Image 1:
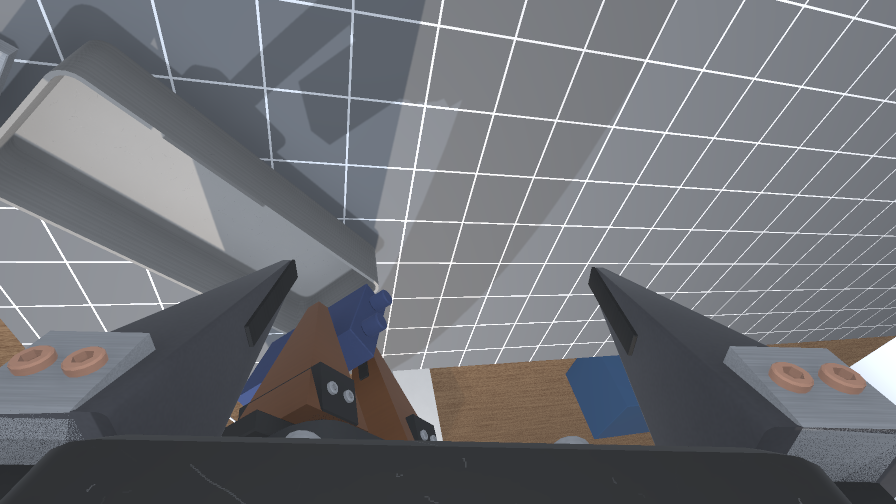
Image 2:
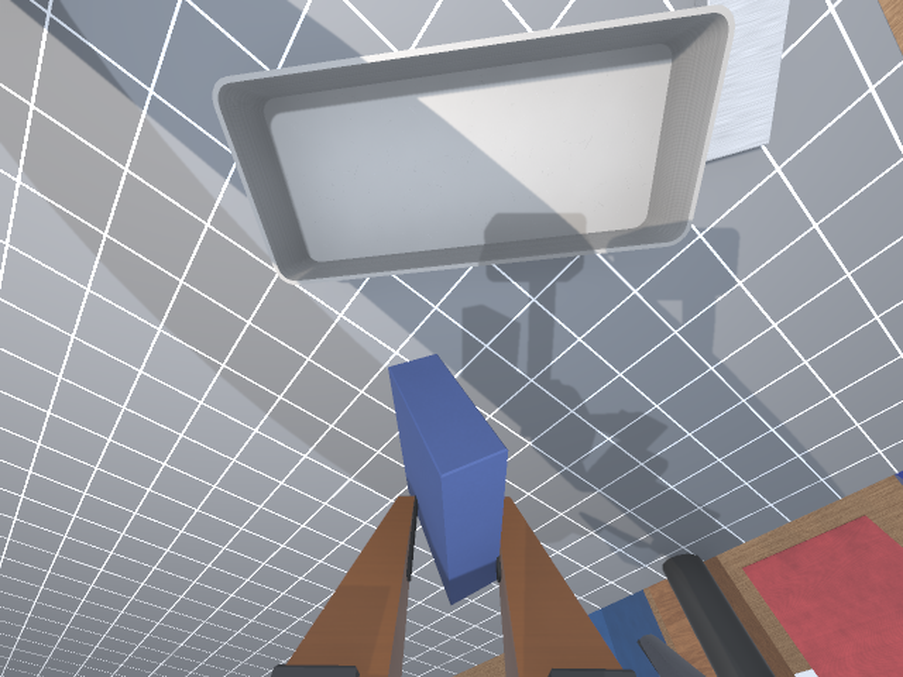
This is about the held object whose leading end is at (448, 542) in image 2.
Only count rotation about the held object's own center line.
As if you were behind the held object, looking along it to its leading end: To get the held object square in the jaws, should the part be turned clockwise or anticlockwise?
Clockwise

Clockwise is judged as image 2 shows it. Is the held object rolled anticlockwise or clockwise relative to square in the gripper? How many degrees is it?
25 degrees anticlockwise

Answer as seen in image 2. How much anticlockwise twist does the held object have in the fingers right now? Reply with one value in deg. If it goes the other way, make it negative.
25
